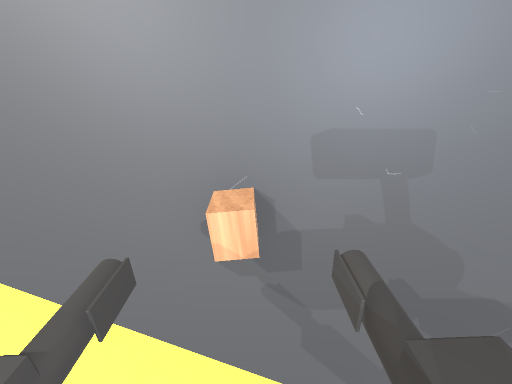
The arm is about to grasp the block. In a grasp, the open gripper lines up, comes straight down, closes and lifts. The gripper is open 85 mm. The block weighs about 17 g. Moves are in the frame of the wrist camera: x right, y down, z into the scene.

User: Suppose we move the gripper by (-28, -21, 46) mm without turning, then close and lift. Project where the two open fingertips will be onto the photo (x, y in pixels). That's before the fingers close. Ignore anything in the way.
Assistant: (126, 211) and (263, 206)

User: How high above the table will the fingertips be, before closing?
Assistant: 16 mm

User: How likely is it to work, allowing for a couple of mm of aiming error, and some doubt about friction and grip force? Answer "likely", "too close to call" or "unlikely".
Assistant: too close to call
